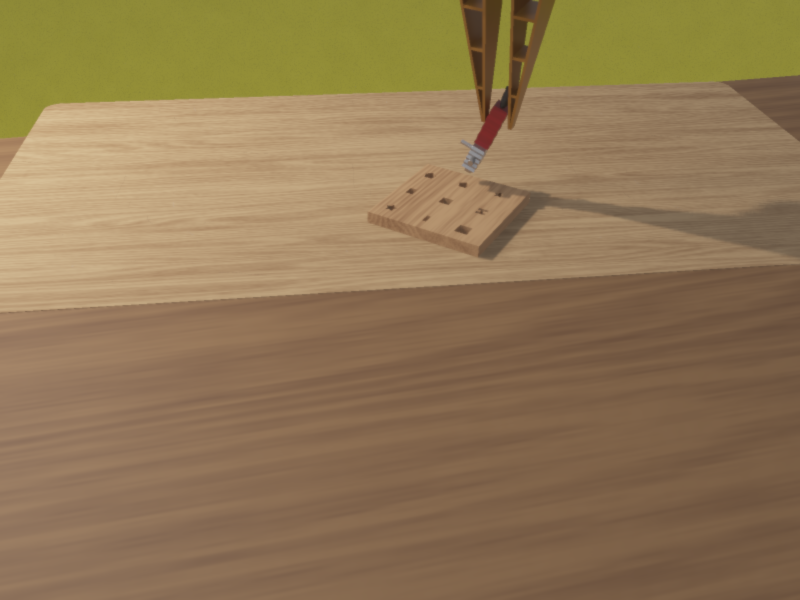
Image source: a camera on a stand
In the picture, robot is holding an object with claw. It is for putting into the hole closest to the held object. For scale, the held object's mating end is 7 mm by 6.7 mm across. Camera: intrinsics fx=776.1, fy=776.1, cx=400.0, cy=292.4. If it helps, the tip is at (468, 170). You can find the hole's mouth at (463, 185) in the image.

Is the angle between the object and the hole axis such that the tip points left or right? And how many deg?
21 degrees left

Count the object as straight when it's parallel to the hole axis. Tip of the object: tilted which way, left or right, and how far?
21° to the left

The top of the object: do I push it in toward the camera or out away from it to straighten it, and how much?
Out away from the camera, 6 degrees

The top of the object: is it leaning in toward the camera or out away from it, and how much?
In toward the camera, 6 degrees

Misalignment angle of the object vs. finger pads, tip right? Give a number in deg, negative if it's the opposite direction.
-19

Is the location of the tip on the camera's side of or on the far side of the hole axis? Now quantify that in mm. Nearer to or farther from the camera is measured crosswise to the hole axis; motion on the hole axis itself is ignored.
5.3 mm to the far side

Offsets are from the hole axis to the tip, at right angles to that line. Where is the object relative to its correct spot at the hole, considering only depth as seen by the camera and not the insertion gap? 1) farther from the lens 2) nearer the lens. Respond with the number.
1

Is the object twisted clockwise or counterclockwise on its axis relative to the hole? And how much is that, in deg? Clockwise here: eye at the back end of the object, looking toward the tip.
Unclear from this view: somewhere between 15 degrees clockwise and 27 degrees counterclockwise. I'd look again from closer, or from another side.
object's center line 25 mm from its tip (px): (485, 138)
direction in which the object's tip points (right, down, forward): [-0.36, 0.67, 0.65]
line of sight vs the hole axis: 62 degrees
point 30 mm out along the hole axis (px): (467, 141)
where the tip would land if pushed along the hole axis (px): (467, 181)
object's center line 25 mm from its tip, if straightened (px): (471, 133)
